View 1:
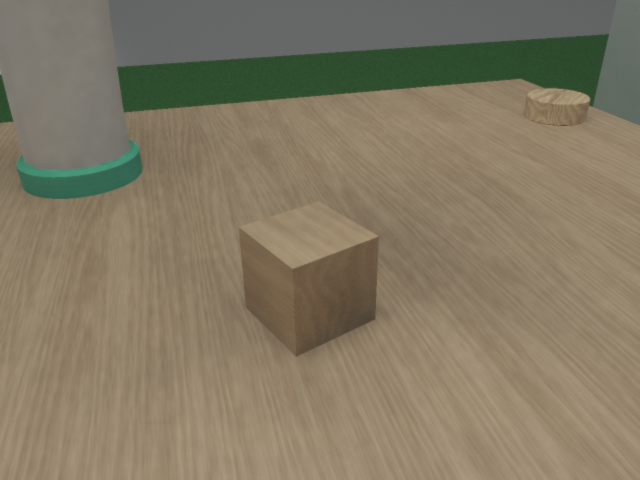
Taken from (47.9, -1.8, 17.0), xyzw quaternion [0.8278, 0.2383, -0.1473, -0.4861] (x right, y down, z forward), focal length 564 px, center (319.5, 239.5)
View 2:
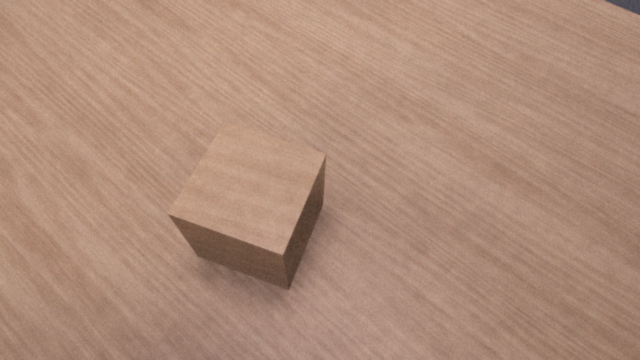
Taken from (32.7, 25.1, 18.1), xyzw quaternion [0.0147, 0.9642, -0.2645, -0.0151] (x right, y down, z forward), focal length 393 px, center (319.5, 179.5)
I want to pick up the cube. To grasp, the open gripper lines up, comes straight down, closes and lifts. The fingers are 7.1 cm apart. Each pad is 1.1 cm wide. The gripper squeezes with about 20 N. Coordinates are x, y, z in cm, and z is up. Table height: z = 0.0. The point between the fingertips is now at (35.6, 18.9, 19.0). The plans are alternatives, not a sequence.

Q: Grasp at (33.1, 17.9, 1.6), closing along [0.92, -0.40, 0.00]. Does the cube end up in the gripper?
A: No.

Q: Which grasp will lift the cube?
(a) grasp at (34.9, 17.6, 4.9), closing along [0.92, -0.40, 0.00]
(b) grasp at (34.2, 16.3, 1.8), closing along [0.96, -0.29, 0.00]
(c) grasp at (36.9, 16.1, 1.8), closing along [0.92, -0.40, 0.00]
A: (b)

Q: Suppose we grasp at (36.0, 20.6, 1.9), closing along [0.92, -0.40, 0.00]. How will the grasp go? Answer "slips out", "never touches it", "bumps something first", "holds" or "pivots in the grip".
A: never touches it

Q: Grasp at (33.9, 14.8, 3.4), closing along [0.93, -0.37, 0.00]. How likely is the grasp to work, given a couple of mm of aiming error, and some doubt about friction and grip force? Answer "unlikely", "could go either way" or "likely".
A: could go either way
